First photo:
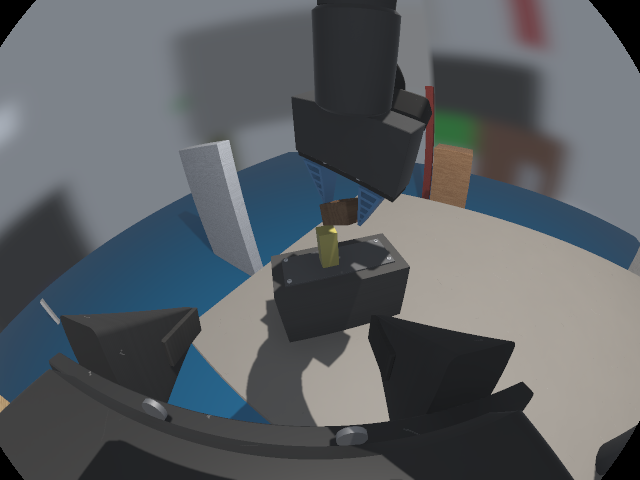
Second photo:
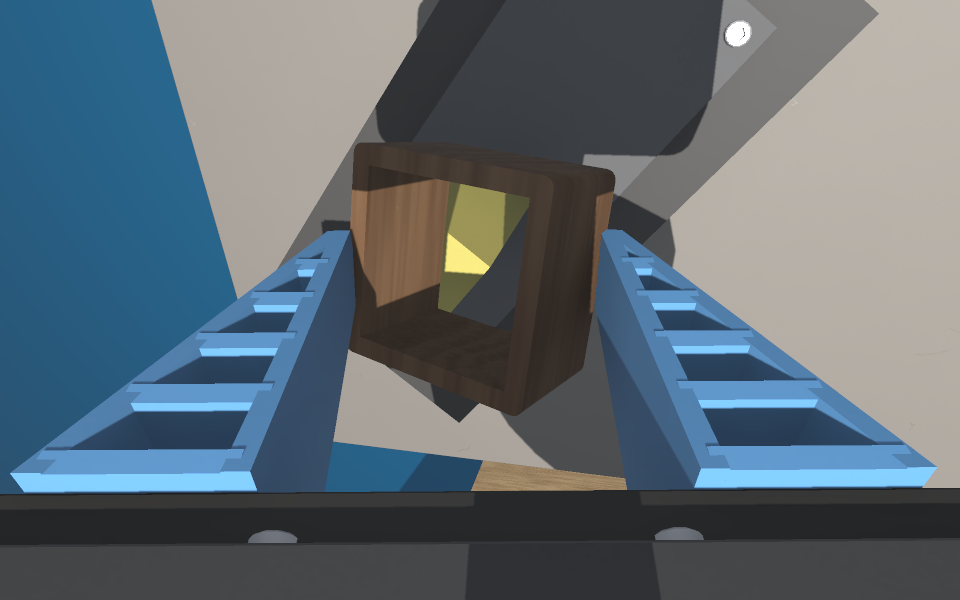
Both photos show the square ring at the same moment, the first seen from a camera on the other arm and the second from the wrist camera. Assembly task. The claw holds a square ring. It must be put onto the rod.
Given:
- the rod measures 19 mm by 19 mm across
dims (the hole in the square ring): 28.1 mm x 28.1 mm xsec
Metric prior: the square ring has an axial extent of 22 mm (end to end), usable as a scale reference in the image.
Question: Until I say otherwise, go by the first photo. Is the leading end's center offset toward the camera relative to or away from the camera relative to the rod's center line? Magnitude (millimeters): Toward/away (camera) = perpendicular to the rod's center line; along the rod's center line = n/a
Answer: toward, 4.7 mm

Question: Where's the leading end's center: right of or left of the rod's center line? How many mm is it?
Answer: right, 21.5 mm

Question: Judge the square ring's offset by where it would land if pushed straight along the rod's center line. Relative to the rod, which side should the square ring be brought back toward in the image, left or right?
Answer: Left

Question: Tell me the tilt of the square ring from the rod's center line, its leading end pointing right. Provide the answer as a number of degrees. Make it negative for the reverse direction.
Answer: +6

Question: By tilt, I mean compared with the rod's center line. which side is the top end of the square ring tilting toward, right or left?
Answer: left

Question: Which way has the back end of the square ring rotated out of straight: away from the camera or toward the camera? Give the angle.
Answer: Away from the camera, 20°

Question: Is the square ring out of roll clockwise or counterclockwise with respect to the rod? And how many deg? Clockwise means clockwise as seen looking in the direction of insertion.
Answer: counterclockwise, 35°

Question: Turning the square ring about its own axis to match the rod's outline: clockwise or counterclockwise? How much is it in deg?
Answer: clockwise, 35°
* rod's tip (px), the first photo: [326, 229]
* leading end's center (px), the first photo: [346, 221]
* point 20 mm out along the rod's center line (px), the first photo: [324, 212]
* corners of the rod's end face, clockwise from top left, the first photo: [315, 227], [332, 224], [337, 232], [319, 236]
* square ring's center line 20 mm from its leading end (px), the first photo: [343, 202]
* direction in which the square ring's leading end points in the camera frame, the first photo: [0.19, 0.95, 0.24]
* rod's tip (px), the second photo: [427, 268]
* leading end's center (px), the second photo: [508, 254]
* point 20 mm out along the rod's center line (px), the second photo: [389, 314]
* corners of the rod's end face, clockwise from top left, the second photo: [415, 206], [490, 267], [439, 326], [369, 270]
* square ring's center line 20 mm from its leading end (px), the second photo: [441, 273]
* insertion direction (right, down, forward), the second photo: [0.27, -0.45, 0.85]
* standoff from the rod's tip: 10.8 mm
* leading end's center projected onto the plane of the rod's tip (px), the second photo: [522, 231]
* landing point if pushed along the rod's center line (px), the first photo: [346, 230]

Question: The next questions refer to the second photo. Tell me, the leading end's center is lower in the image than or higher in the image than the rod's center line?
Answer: higher

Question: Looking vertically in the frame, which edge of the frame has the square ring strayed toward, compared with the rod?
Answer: The top edge
